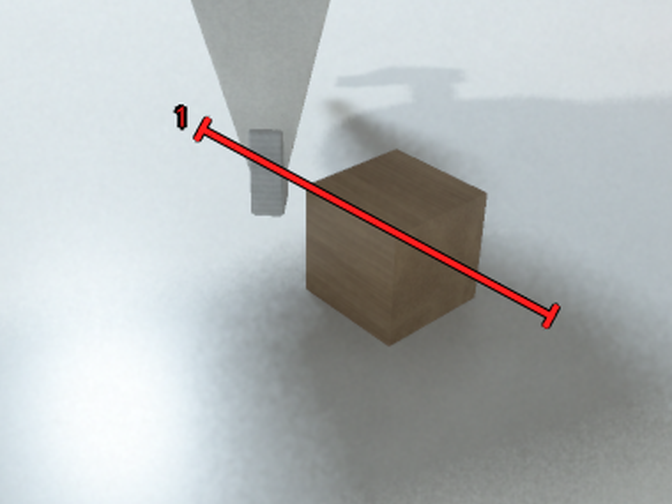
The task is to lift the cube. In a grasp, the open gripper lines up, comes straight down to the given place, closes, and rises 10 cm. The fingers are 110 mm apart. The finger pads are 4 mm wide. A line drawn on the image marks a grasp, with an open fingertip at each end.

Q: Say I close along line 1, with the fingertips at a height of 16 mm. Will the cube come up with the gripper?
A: Yes
